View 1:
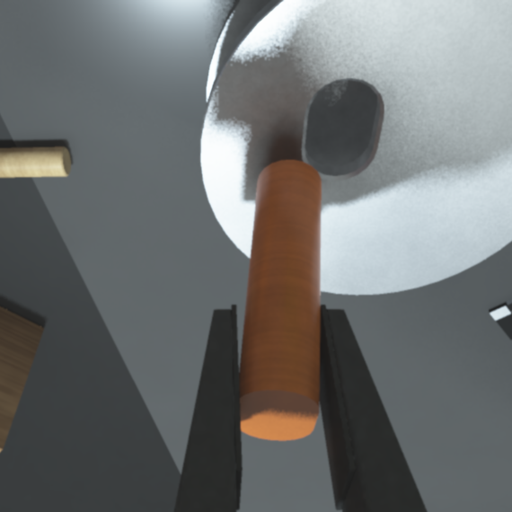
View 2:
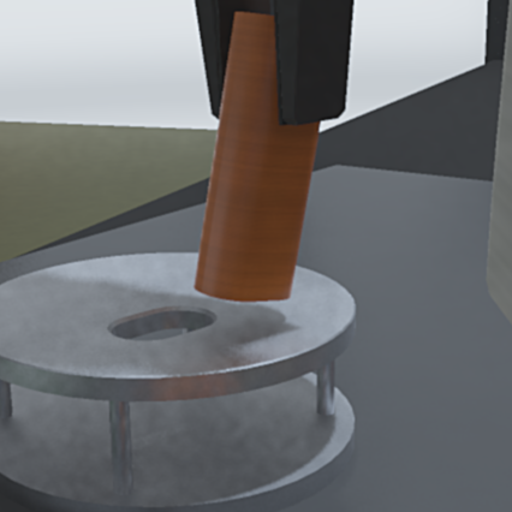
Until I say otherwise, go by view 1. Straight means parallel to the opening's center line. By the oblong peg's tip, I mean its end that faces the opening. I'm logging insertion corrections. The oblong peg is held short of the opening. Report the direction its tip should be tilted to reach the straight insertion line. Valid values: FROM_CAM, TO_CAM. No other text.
FROM_CAM

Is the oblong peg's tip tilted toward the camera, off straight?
Yes.

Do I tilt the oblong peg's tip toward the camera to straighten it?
No.

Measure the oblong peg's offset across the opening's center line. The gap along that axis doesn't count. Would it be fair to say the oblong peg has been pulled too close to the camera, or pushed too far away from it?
pushed

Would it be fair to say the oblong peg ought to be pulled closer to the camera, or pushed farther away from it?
pulled

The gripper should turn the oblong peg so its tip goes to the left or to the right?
So the tip goes to the left.

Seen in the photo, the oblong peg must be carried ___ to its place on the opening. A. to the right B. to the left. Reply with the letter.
A
